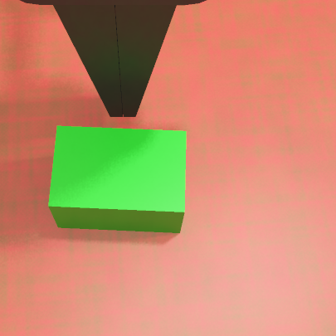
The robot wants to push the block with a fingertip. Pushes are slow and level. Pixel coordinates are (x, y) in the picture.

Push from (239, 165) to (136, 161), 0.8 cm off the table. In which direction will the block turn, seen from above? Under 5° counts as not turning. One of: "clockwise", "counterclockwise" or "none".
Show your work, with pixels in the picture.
In the picture, it goes mostly left.
The center of mass is at (120, 180). Projected to the push's height, it's at (120, 186).
The push's line passes above the center of mass.
Pushing left, above the center of mass, turns it counterclockwise.
Answer: counterclockwise
